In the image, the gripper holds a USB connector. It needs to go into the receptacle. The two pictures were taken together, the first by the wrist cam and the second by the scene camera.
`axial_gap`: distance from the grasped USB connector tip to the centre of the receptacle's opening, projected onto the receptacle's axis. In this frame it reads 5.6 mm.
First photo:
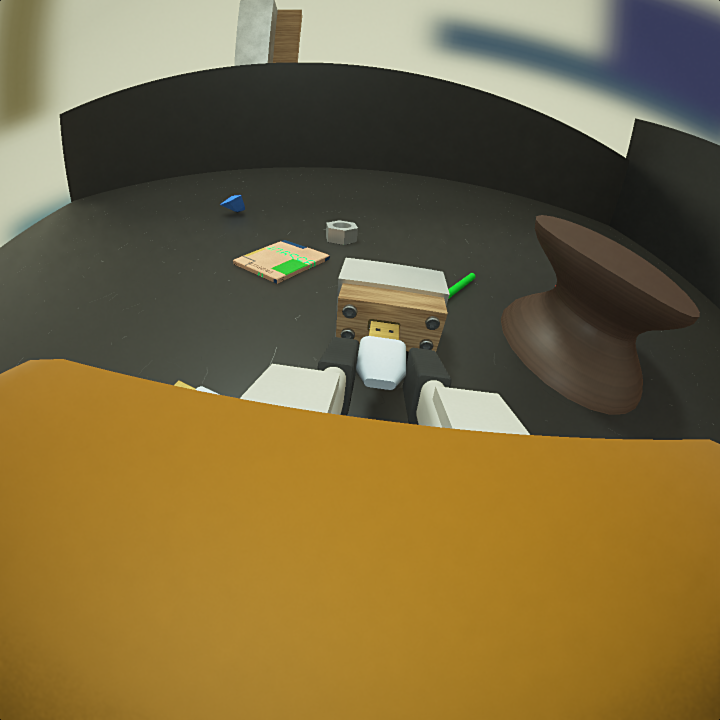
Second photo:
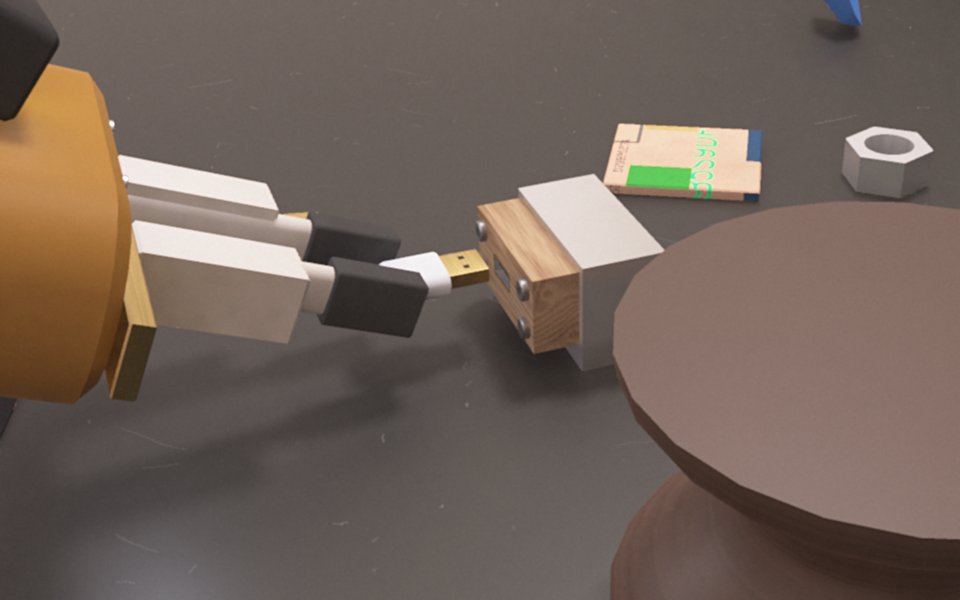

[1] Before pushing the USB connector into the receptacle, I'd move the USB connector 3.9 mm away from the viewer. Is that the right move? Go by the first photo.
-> Yes. It's already straight, so go ahead.
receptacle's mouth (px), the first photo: (383, 326)
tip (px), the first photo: (384, 326)
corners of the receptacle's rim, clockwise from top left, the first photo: (370, 320), (398, 324), (396, 333), (369, 329)
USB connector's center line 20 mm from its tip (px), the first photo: (382, 358)
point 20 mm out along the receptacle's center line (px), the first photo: (381, 356)
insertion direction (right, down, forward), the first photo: [0.10, -0.66, 0.75]
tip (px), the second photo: (482, 265)
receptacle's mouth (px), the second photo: (501, 273)
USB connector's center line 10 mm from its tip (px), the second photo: (449, 271)
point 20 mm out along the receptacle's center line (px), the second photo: (435, 286)
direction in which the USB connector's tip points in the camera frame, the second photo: [0.95, -0.20, 0.25]
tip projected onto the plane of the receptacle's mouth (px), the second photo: (501, 261)
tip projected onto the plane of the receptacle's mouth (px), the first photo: (384, 319)
